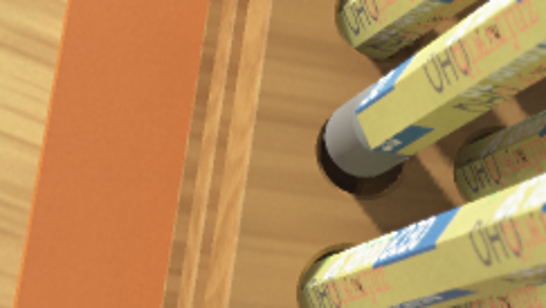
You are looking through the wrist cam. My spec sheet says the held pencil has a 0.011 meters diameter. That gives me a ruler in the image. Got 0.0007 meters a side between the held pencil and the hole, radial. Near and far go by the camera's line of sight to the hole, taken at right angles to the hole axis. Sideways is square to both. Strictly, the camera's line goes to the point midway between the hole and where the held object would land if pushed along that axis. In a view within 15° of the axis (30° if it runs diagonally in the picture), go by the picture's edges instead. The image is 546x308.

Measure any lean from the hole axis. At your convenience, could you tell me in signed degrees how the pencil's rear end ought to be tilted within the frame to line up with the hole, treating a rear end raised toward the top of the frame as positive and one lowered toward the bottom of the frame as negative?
-2°
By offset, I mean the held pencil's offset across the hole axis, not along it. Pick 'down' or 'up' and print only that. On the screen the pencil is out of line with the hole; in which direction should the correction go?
down
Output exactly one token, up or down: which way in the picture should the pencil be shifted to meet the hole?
down
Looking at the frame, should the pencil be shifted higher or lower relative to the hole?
Lower
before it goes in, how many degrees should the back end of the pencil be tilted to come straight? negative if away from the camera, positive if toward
+2°
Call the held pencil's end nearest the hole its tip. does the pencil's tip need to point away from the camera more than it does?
yes
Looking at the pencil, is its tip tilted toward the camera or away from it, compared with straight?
toward
